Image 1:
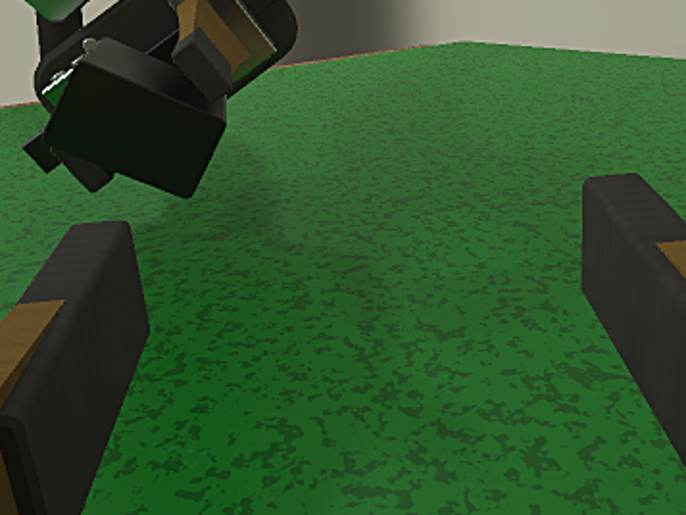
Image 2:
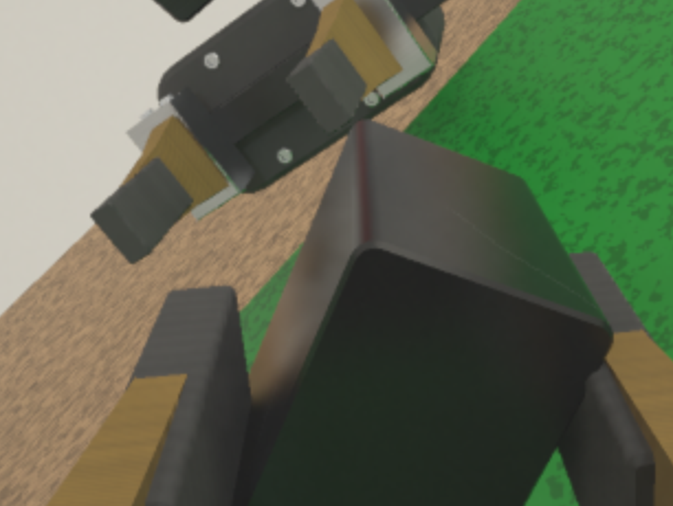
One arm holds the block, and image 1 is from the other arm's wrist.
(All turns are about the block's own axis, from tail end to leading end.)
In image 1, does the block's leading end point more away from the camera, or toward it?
Toward
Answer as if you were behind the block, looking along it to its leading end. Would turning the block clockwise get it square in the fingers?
No
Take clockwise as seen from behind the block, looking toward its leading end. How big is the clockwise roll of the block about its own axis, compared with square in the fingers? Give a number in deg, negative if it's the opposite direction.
+26.7
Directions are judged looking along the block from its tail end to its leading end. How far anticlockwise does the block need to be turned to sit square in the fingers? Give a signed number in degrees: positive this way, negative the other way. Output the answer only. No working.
+26.7
